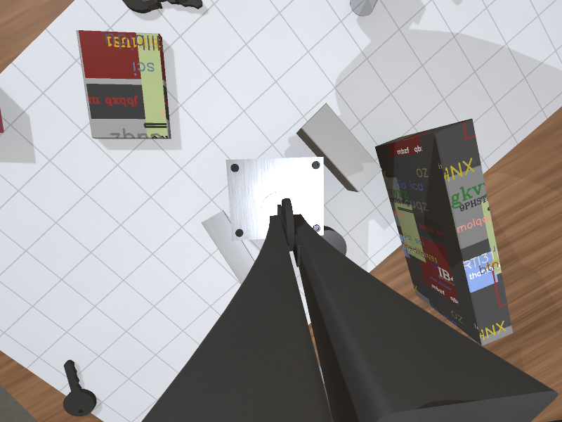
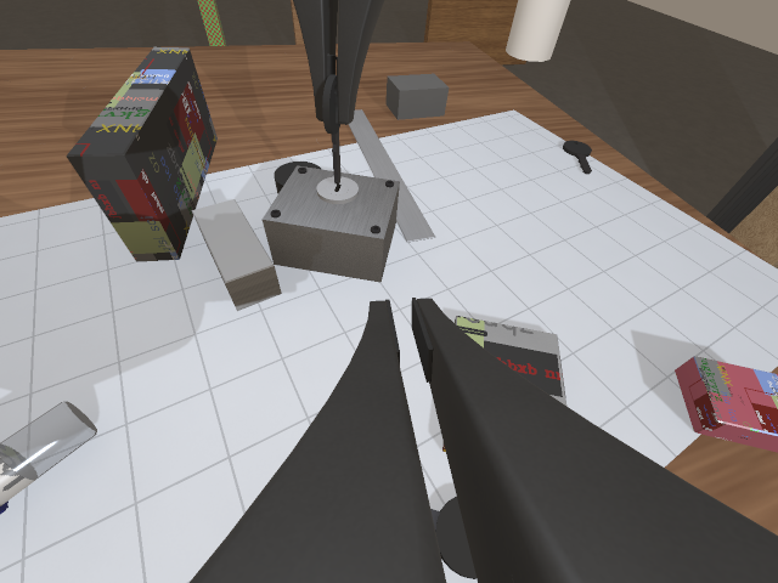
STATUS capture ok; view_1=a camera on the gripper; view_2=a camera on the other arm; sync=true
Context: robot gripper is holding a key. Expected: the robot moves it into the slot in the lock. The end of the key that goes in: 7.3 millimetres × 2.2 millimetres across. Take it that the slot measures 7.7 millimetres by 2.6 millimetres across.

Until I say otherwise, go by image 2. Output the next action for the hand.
It's lined up and straight, so guide it straight in.
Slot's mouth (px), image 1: (279, 209)
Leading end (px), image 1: (279, 210)
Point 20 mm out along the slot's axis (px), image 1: (282, 215)
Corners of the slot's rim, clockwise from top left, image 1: (277, 204), (280, 204), (281, 215), (277, 215)
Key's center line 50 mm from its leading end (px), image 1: (289, 228)
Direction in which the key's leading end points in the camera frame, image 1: [-0.09, -0.16, 0.98]
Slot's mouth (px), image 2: (337, 188)
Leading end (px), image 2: (337, 183)
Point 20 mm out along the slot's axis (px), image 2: (335, 155)
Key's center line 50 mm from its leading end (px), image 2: (332, 89)
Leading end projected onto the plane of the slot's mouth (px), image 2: (338, 188)
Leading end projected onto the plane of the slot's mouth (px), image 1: (279, 209)
